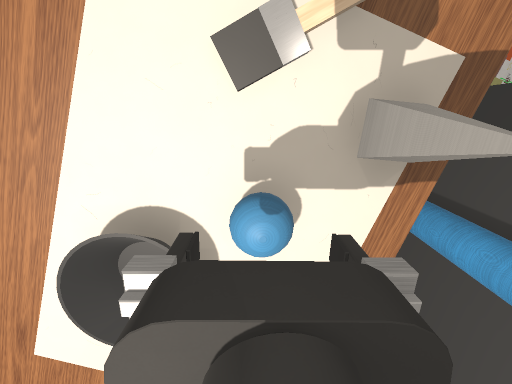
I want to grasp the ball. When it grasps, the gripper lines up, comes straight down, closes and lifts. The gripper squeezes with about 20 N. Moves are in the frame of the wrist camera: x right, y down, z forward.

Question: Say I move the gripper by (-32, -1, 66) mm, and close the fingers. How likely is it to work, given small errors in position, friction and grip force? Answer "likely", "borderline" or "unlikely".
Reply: unlikely

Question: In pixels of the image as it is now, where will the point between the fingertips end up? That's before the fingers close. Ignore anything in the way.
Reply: (226, 227)

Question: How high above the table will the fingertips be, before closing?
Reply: 48 mm
